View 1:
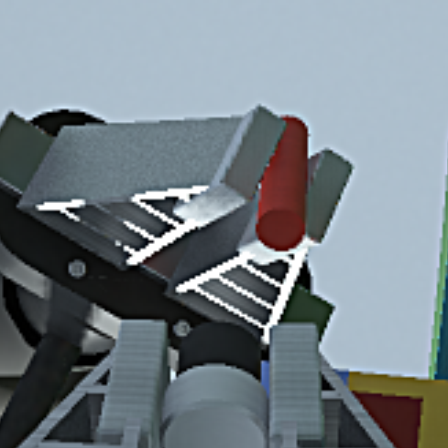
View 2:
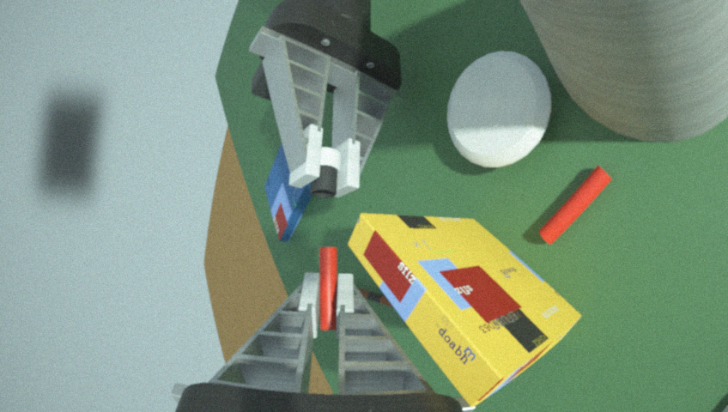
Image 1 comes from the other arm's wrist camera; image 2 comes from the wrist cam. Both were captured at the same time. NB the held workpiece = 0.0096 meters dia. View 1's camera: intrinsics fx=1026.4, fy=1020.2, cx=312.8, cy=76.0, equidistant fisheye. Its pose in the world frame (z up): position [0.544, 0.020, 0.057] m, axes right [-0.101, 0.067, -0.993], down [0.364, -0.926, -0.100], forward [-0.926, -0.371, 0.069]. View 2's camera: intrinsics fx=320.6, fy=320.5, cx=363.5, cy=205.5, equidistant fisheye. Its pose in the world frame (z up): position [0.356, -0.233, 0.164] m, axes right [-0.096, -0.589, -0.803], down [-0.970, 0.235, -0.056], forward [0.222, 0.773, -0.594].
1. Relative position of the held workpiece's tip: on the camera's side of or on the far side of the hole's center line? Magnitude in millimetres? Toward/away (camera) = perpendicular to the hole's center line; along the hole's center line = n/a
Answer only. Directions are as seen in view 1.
camera's side, 9.6 mm
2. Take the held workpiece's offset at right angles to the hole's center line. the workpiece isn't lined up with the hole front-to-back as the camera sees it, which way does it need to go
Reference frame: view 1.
back, away from the camera
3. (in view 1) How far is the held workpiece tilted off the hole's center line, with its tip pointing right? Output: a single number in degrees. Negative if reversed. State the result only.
-2.5
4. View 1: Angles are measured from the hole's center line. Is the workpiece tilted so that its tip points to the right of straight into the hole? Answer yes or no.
no
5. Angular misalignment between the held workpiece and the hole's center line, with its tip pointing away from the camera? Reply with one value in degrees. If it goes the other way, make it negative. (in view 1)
-0.5
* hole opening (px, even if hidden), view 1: (220, 352)
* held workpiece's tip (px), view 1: (280, 230)
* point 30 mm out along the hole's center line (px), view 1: (227, 261)
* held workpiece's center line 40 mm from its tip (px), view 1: (287, 142)
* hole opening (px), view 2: (323, 194)
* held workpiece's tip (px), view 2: (328, 248)
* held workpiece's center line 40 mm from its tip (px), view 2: (329, 321)
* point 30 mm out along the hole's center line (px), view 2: (320, 249)
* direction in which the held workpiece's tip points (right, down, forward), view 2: [-0.03, -0.96, 0.28]
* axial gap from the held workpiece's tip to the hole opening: 26.8 mm
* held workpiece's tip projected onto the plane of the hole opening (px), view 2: (330, 202)
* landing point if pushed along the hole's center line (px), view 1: (281, 310)
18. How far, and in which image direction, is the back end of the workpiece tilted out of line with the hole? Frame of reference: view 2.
2.4° to the right
